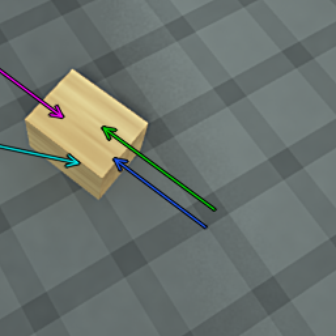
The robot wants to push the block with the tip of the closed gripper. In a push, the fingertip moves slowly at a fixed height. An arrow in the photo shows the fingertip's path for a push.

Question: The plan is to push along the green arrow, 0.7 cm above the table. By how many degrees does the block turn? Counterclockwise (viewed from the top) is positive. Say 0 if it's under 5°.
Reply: 20
